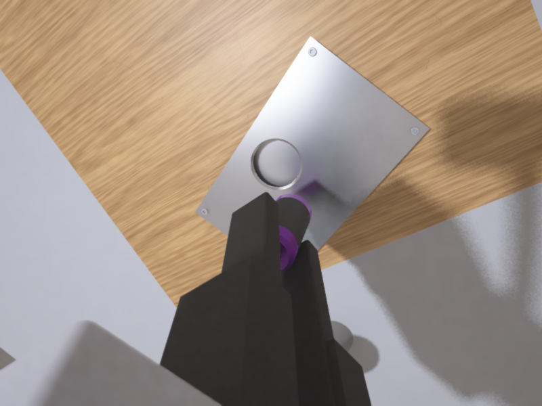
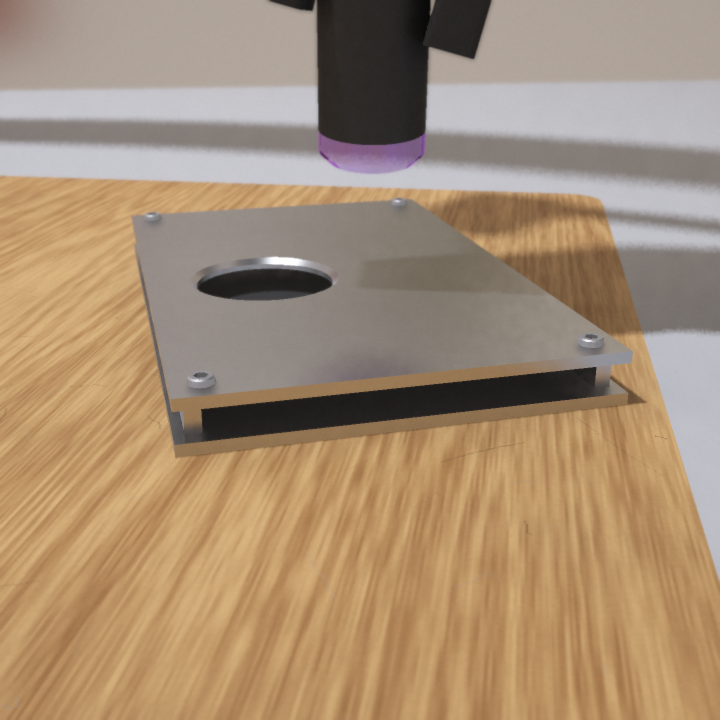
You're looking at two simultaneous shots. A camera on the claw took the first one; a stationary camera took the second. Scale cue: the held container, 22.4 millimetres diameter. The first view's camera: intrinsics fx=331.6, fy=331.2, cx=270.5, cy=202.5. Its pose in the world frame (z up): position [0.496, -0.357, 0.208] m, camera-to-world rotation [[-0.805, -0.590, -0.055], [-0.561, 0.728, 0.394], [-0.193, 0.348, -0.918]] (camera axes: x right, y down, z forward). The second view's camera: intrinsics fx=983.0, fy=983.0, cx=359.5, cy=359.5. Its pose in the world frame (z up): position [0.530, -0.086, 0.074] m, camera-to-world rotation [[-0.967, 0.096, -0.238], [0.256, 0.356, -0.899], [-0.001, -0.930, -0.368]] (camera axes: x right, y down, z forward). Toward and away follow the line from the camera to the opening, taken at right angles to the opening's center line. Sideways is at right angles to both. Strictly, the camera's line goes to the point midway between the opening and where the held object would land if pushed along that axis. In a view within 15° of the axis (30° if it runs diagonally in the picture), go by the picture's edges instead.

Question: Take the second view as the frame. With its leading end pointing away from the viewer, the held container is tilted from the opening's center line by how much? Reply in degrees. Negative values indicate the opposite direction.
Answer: 8

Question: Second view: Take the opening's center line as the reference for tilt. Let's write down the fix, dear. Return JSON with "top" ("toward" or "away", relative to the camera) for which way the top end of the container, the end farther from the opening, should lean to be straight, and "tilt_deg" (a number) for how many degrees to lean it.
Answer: {"top": "away", "tilt_deg": 8}

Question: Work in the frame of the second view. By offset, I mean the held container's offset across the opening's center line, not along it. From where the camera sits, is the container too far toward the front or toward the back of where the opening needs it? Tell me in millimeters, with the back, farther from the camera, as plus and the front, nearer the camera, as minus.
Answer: -2.4 mm

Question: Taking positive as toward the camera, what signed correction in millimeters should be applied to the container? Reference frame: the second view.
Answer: -2.4 mm
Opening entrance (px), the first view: (276, 164)
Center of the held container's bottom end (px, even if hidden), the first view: (292, 210)
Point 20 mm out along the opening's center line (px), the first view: (269, 173)
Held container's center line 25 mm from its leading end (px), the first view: (280, 232)
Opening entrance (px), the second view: (264, 277)
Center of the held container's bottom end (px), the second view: (371, 159)
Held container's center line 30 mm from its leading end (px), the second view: (373, 11)
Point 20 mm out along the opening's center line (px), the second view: (261, 188)
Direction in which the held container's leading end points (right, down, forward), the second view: [-0.01, 0.87, 0.50]
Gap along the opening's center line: 26.4 mm
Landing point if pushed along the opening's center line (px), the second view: (371, 279)
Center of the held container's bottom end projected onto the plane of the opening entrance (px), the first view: (298, 195)

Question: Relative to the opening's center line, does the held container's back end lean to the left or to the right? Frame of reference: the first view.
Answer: Left

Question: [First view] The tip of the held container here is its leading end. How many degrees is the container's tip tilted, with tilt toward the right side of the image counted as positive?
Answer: 3°

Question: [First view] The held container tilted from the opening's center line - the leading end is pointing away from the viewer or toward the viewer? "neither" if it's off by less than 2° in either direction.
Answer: Toward
